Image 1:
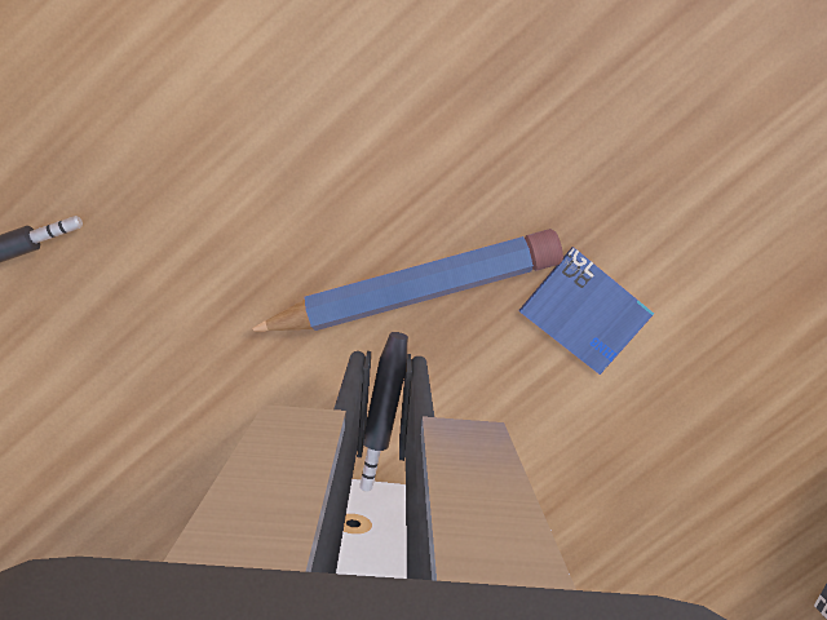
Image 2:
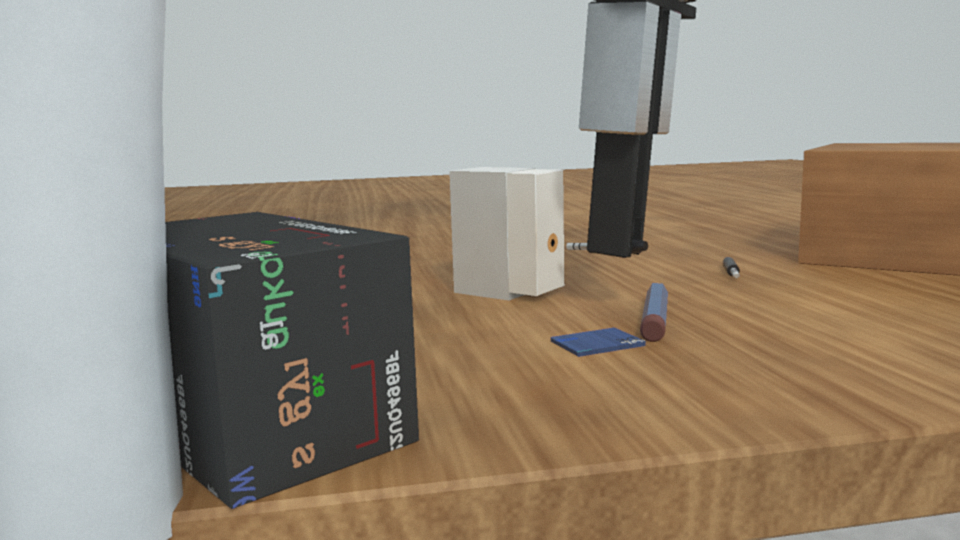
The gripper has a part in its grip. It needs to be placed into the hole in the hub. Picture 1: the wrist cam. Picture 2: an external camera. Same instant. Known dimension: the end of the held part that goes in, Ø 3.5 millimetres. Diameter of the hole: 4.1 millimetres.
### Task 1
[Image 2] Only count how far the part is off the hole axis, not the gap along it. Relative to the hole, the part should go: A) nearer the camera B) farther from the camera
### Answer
B
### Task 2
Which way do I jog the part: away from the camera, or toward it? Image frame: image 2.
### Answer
away
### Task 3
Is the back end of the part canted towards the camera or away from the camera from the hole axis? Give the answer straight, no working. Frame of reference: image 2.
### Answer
Towards
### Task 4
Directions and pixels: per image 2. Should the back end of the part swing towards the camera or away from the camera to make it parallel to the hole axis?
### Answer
Away
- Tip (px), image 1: (365, 488)
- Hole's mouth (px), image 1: (353, 523)
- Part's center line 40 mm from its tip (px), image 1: (395, 352)
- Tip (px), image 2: (567, 246)
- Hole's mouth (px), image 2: (552, 242)
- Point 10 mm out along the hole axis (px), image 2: (569, 244)
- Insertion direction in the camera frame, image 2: [-0.80, -0.09, 0.60]
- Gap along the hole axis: 10.2 mm
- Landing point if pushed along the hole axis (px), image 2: (550, 244)
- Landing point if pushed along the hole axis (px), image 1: (361, 522)
